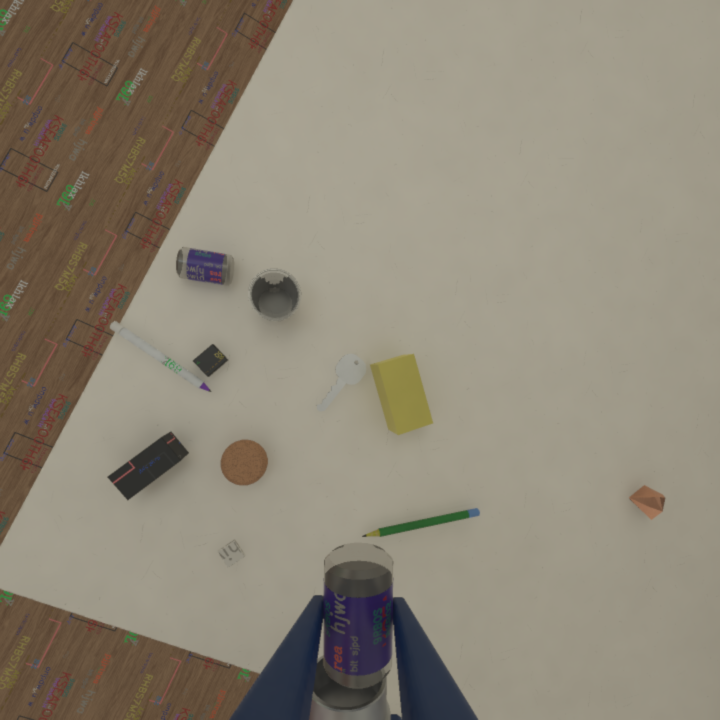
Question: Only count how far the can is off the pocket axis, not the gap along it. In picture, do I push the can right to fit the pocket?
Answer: No
